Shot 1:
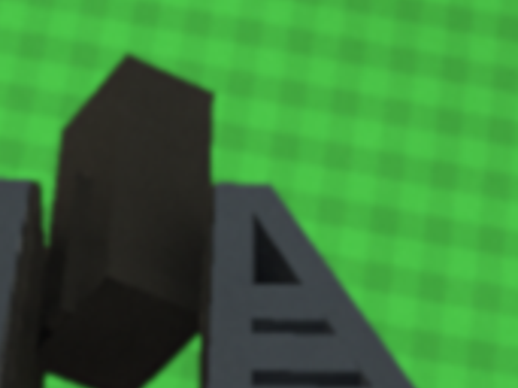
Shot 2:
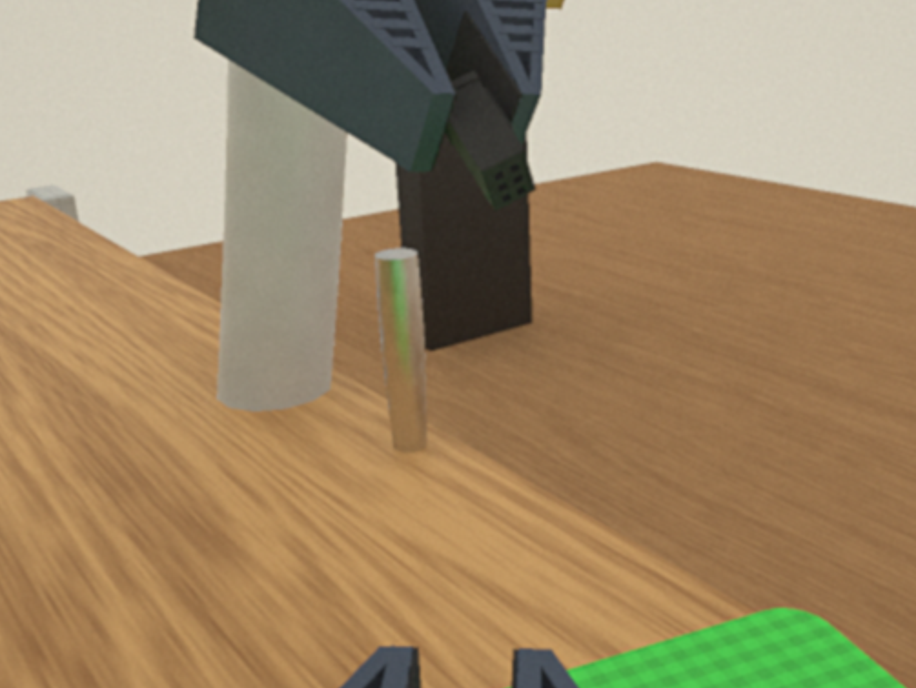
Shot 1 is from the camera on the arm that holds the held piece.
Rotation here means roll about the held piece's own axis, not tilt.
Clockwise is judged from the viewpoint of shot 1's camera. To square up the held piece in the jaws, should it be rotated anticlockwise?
yes

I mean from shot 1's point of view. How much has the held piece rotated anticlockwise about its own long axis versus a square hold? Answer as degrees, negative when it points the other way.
-31.8

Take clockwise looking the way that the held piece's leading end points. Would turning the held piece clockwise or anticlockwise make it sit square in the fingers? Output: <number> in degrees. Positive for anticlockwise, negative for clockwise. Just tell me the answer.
+31.8

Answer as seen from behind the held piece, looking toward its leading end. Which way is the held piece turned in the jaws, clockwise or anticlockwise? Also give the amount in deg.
clockwise, 31.8 deg
